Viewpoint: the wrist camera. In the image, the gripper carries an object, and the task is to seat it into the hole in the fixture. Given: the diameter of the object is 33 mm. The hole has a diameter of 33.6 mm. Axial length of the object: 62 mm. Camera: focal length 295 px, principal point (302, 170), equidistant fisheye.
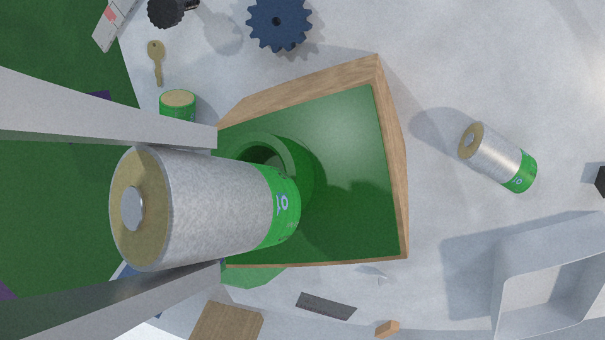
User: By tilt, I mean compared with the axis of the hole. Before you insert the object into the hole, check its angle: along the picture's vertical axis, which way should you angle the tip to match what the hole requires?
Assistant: Up

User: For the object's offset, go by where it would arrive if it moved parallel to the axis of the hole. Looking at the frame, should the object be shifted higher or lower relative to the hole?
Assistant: Higher

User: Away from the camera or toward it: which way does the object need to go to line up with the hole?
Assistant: away

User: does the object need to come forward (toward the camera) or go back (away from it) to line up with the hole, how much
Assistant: back, 18 mm

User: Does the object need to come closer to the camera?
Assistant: No.
